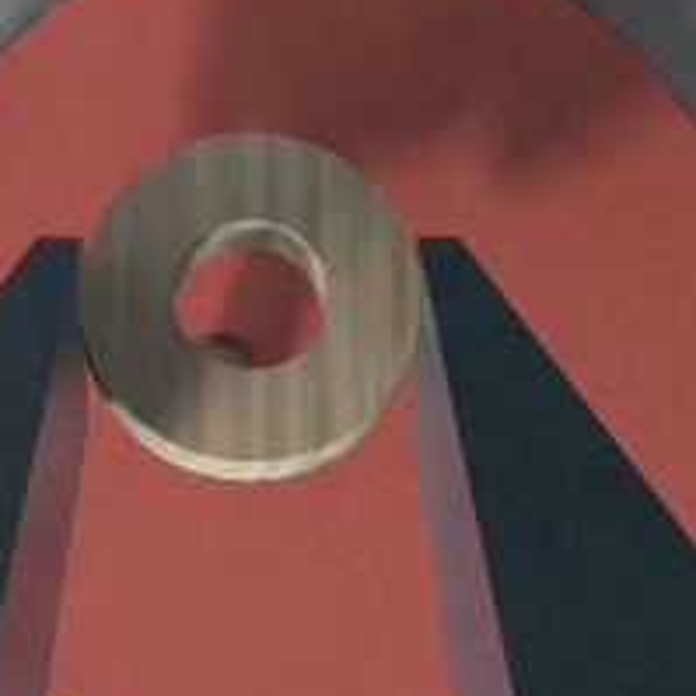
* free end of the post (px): [217, 374]
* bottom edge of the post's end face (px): [216, 402]
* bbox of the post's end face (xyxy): [189, 347, 244, 402]
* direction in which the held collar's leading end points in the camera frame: [-0.08, 0.27, 0.96]
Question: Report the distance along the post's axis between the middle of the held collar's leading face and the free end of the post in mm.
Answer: Hard to tell when looking along the axis: probably 0 to 10 mm. A side view would help.
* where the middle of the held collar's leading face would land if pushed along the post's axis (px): [248, 326]
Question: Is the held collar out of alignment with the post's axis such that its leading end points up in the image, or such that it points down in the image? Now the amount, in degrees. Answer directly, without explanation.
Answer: 4.0° down
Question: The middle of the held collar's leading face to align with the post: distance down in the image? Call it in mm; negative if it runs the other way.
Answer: 3.6
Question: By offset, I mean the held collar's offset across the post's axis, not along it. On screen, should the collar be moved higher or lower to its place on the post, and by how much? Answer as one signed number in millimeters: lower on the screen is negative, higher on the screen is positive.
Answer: -3.6 mm
